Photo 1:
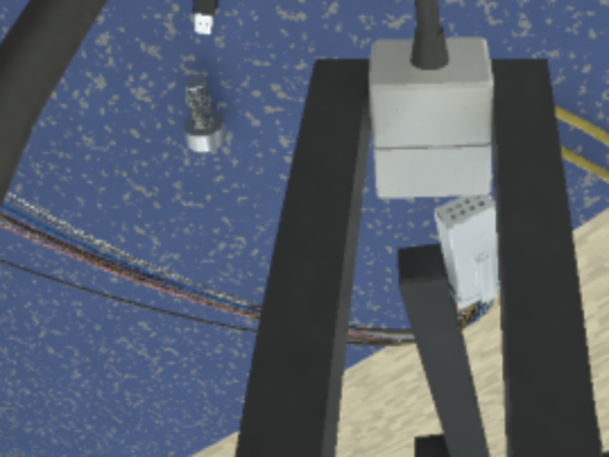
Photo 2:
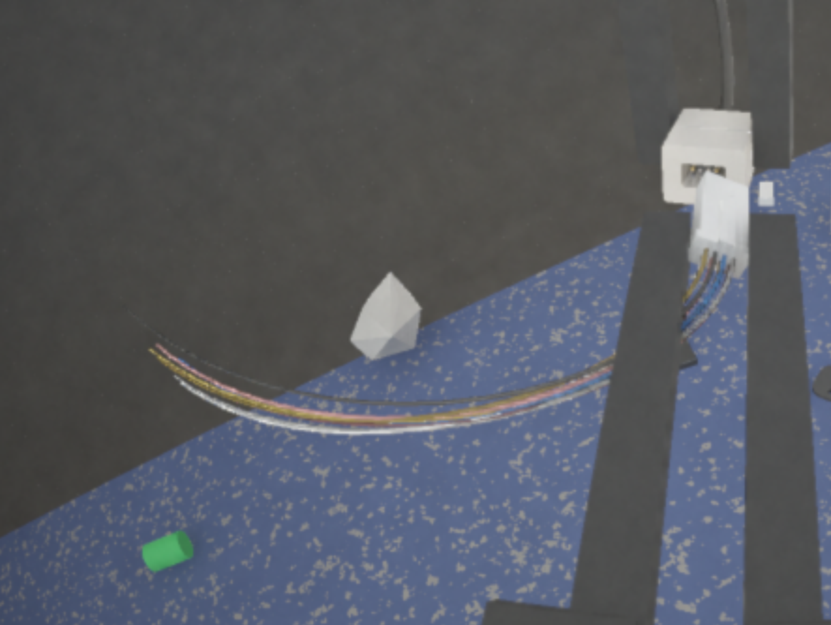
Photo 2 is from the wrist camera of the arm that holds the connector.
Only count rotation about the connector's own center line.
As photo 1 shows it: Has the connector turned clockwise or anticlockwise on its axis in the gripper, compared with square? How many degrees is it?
anticlockwise, 23.9°
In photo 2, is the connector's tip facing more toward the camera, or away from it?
away
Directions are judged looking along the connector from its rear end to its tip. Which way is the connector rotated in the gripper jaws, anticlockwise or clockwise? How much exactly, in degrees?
clockwise, 23.9°
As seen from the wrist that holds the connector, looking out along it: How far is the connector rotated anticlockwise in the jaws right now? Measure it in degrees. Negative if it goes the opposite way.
-23.9
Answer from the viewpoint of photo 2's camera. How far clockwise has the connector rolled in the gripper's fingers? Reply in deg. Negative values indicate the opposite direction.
23.9
